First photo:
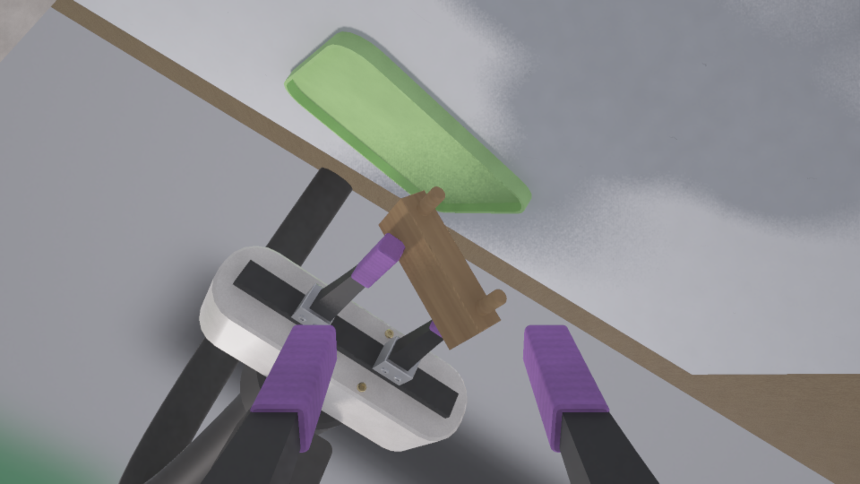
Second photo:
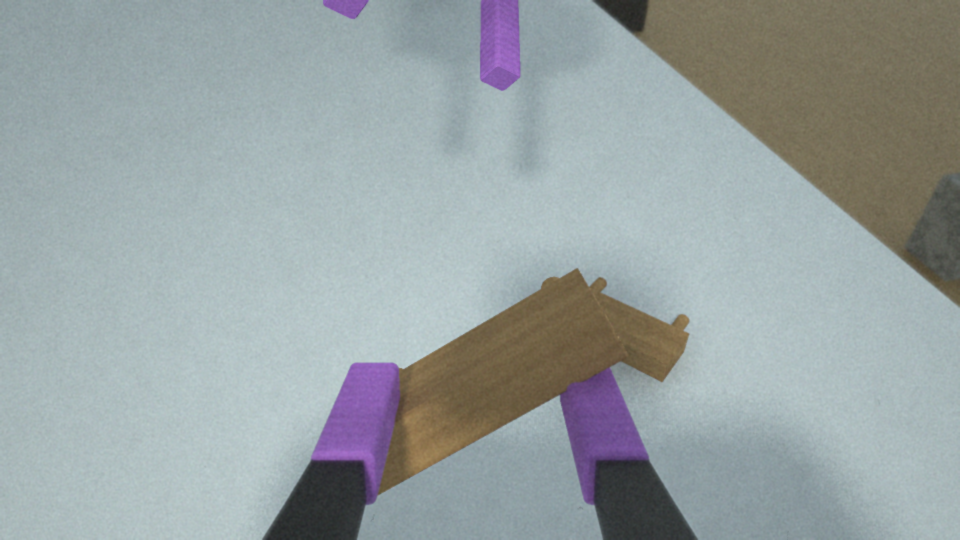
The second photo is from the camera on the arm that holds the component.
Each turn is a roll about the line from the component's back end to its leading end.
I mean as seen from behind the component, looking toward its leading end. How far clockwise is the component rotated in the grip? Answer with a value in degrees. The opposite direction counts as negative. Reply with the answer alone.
-32
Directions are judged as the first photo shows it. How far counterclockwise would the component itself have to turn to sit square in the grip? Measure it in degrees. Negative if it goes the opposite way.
32
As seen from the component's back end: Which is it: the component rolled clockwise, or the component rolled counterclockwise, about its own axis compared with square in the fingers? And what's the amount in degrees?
Counterclockwise, 32 deg
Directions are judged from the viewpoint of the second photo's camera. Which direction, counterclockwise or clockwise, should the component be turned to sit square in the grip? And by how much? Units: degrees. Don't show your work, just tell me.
Clockwise, 32 deg
